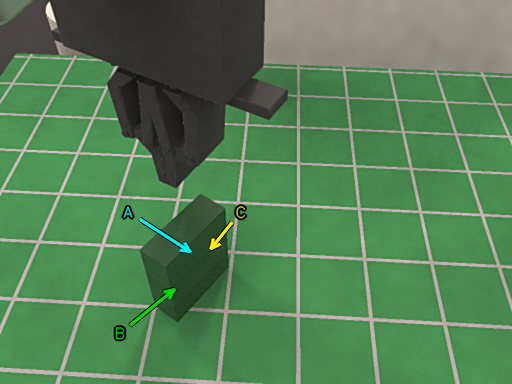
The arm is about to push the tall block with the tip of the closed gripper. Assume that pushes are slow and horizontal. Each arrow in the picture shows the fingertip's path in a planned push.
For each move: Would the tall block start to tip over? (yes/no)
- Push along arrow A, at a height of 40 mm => yes
